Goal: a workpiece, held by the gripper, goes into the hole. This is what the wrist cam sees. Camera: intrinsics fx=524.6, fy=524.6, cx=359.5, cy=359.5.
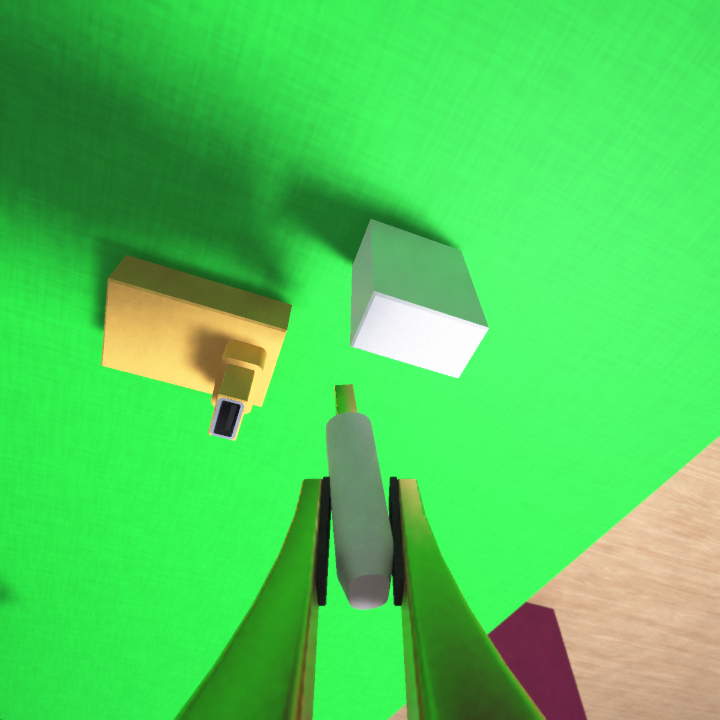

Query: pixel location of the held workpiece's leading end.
[344, 402]

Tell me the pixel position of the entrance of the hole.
[226, 419]

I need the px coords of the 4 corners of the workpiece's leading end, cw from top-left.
[334, 384], [353, 383], [353, 419], [335, 421]

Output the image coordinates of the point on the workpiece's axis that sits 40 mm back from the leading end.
[362, 546]

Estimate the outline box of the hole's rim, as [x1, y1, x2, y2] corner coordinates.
[213, 399, 241, 437]

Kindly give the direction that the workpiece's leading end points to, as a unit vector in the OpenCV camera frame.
[-0.11, -0.60, 0.79]

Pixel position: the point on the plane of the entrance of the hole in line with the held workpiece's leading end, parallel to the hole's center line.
[344, 394]

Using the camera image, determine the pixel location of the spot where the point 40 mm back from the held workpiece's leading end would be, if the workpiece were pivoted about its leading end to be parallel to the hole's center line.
[338, 547]

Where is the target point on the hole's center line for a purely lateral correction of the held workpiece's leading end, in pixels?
[224, 427]

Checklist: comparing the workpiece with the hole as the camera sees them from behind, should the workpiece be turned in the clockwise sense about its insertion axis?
Yes

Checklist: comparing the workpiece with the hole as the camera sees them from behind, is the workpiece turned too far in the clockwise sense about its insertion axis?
No

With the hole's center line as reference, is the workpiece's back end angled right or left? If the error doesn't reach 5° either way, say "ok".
right

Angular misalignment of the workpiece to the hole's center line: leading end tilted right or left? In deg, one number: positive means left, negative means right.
6

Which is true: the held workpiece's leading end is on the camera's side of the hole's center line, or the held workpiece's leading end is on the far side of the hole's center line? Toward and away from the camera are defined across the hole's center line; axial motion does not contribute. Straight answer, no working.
camera's side

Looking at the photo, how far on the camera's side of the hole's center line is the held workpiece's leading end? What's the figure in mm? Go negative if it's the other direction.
14.7

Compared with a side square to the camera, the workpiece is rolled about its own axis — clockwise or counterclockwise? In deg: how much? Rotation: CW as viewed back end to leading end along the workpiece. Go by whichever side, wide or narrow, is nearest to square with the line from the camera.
clockwise, 5°

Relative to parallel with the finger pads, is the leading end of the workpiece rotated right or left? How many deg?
left, 6°

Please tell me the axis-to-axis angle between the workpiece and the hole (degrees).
6°
